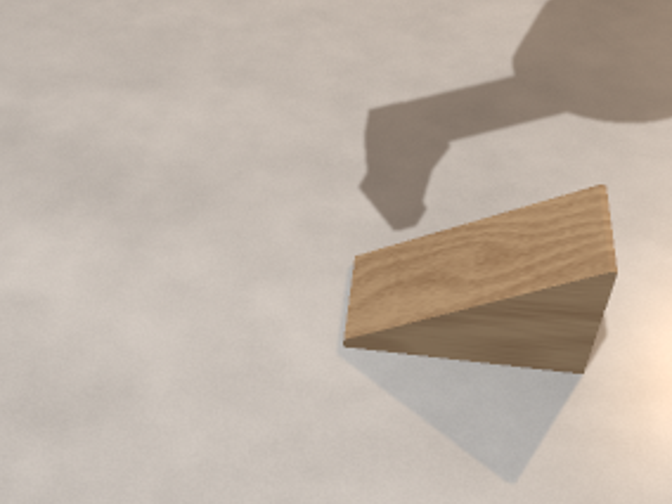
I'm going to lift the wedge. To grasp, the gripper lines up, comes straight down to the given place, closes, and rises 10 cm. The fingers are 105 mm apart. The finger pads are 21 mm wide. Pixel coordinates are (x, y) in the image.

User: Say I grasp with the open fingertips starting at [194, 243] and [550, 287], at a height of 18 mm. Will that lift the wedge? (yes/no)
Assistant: no
